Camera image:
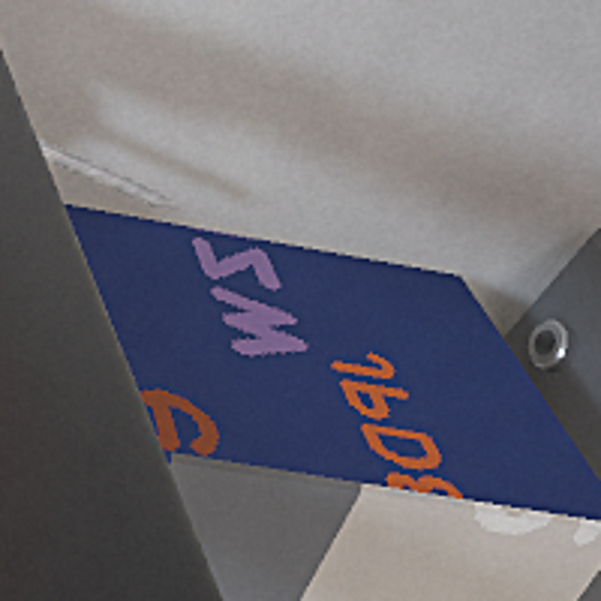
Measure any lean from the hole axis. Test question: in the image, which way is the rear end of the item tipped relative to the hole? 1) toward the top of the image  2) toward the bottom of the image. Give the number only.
1

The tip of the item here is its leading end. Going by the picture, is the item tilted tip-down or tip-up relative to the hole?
tip-down
